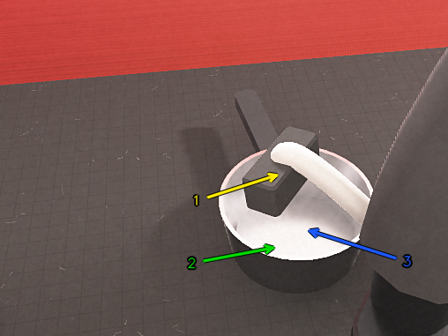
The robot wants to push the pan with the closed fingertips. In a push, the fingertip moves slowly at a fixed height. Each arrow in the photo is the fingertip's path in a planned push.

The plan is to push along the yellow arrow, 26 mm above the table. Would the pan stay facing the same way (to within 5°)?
No
